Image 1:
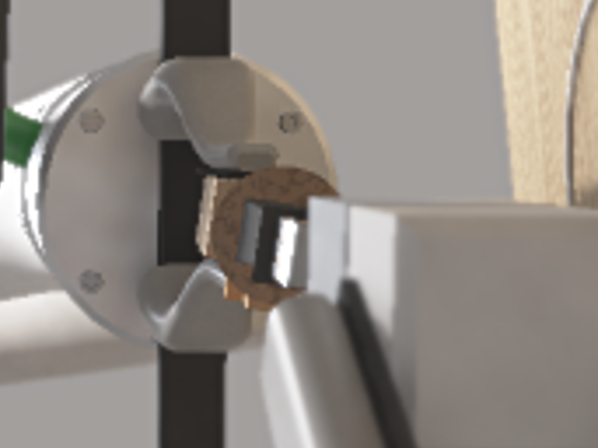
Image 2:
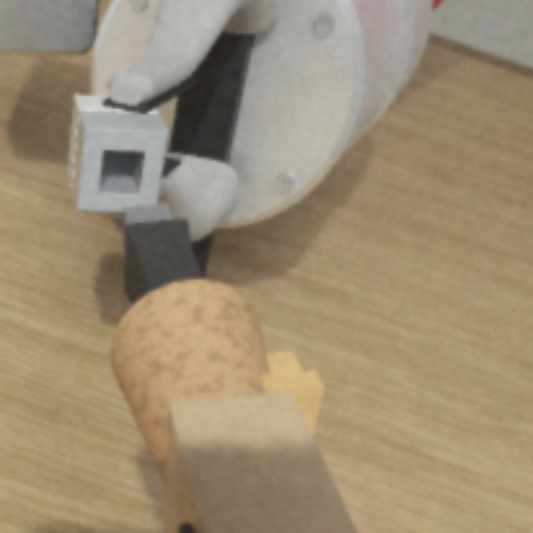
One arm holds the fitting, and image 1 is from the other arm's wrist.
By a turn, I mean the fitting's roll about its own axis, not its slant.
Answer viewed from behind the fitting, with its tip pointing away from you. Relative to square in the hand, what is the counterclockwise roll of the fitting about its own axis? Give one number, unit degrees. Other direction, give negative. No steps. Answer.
7.9
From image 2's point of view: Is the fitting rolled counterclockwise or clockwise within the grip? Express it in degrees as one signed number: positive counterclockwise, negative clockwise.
7.9
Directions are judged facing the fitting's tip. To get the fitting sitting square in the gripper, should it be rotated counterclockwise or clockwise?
Counterclockwise
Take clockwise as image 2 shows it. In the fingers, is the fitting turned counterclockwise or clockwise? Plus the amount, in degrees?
7.9° counterclockwise
